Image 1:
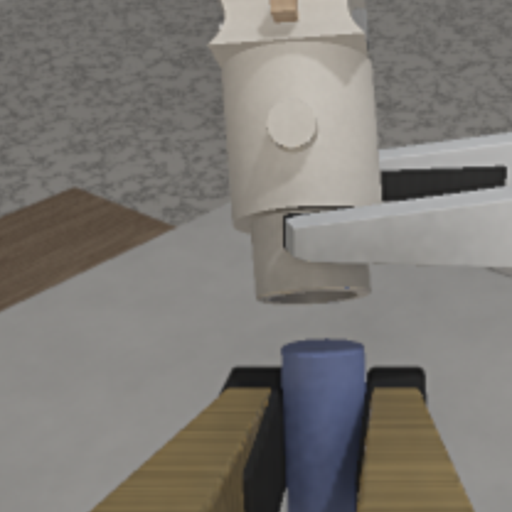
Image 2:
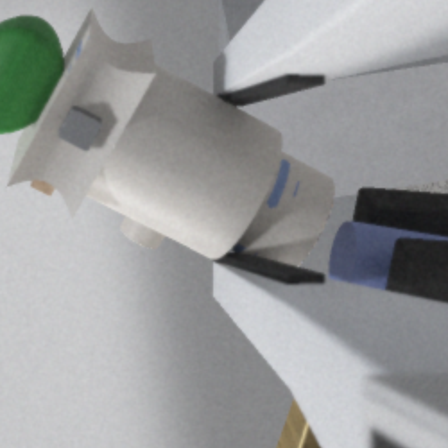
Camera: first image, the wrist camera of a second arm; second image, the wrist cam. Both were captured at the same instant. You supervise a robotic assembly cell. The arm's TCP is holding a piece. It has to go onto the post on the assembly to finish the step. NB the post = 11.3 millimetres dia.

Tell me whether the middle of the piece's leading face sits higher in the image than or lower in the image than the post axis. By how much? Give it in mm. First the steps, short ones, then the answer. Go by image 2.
Leading end at (305, 226), post at (342, 259)
Gap along the axis ≈ 6.2 mm
Pushed straight on, it lands at (346, 232)
Its miss has a component of 26.8 px toward the top of the picture
Scale that way ≈ 6.9 px/mm
Offset = 26.8 / 6.9 = 3.9 mm
=> 3.9 mm higher

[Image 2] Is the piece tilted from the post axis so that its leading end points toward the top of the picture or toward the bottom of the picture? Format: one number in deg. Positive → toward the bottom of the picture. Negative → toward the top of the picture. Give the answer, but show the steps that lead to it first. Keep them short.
Leading end at (305, 226)
30 mm back along its center line: (122, 130)
If it were straight, that would be at (100, 192)
The difference has a component of 64.8 px toward the top of the picture
At about 7.25 px/mm, that's 64.8 / 7.25 = 8.9 mm
Its back end leans asin(8.9 / 30) = 17° that way, so its leading end points toward the bottom of the picture
=> 17

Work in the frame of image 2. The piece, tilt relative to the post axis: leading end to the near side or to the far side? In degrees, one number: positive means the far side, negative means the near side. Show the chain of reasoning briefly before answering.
If it were straight, the piece would be seen about 73° from end-on
It's seen about 72° from end-on
Its back end leans 73 - 72 = 1° to the near side, so its leading end points to the far side
=> 1

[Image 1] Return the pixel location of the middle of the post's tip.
(323, 347)

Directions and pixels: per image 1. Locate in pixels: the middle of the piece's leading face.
(313, 297)

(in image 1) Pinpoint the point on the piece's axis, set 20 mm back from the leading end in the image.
(303, 152)

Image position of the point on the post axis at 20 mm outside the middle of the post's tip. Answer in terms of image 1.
(319, 197)

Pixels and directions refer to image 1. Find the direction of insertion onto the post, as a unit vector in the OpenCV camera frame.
[0.00, 0.96, 0.28]

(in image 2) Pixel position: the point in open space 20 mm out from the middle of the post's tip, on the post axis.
(209, 238)

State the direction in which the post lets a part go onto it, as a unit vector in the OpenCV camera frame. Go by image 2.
[0.96, 0.16, 0.23]

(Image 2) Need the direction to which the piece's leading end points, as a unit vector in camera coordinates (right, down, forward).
[0.86, 0.45, 0.25]

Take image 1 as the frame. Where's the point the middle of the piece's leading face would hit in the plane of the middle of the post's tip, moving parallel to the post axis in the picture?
(315, 341)
